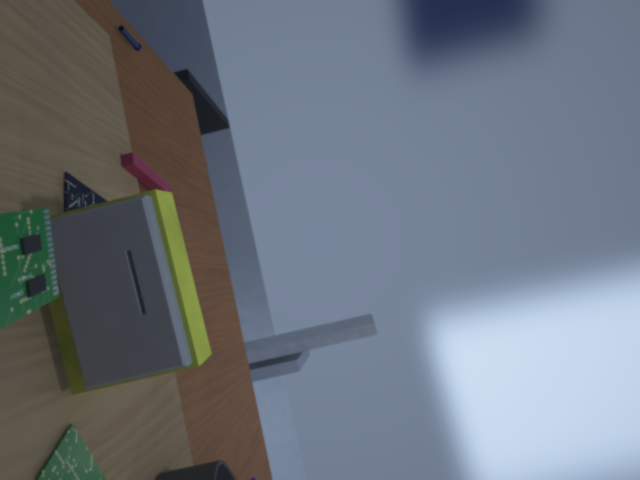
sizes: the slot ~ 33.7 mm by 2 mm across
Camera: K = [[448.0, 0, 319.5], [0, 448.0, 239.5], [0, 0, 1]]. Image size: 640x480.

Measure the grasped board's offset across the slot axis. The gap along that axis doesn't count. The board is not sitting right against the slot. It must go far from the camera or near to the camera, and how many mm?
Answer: Far from the camera, by 3.9 mm.
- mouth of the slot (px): x=135, y=282
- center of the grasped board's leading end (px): x=52, y=252

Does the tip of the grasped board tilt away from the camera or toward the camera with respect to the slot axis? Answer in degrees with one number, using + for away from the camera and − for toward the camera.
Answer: 7
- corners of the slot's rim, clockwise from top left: x=125, y=251, x=129, y=250, x=145, y=313, x=141, y=314
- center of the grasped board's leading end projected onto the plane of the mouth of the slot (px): x=135, y=244

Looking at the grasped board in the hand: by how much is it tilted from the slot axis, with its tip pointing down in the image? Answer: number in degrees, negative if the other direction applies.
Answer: -8

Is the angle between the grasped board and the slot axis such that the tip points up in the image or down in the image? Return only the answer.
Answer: up
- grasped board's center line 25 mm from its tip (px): x=12, y=266

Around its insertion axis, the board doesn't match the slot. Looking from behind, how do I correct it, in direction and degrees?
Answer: Counter-clockwise by 12°

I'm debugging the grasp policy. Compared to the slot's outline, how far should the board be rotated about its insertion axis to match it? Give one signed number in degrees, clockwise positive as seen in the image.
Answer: -12°
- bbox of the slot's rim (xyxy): [125, 250, 145, 314]
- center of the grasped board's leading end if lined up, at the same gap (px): x=52, y=305
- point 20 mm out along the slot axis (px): x=116, y=287

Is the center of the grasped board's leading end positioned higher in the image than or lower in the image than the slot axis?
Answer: higher
